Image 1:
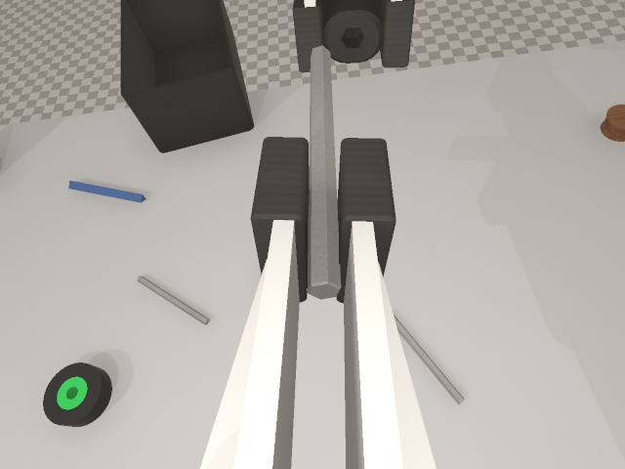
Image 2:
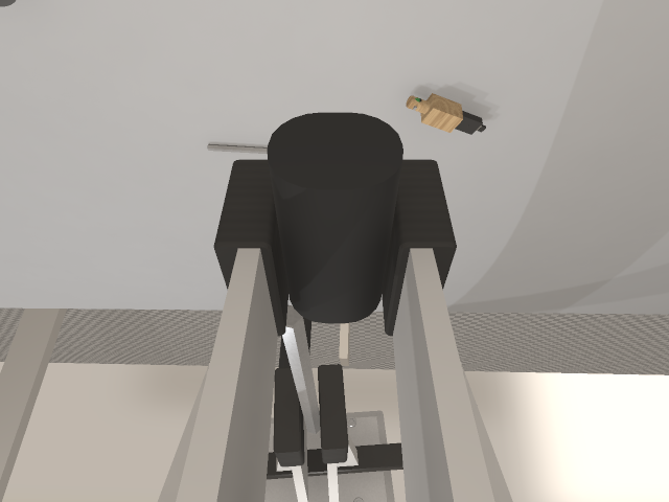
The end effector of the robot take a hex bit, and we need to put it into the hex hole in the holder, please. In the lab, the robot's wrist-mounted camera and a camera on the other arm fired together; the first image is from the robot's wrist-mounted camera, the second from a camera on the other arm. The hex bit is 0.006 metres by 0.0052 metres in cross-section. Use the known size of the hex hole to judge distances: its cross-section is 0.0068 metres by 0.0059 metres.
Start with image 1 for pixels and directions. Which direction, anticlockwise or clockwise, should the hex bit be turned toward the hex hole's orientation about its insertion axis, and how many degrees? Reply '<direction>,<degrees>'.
clockwise,14

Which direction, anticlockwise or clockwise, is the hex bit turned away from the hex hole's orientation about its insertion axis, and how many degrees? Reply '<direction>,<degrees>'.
anticlockwise,14

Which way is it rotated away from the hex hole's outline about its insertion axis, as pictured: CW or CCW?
CCW

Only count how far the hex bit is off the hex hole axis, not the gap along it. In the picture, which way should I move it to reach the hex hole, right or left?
right

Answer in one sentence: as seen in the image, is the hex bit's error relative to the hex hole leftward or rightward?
Its error is leftward.

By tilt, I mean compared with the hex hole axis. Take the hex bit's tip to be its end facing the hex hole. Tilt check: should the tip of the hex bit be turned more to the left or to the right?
right

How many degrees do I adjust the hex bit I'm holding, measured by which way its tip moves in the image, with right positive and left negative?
2°

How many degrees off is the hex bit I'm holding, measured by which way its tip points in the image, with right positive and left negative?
-2°
